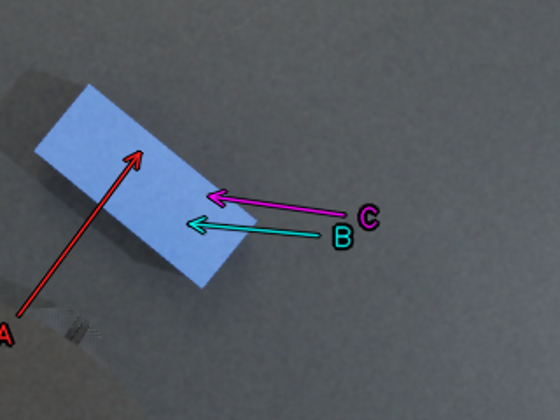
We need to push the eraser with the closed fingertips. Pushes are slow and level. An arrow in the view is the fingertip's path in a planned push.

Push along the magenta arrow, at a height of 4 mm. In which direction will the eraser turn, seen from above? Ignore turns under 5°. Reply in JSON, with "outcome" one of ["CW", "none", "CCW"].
{"outcome": "CW"}
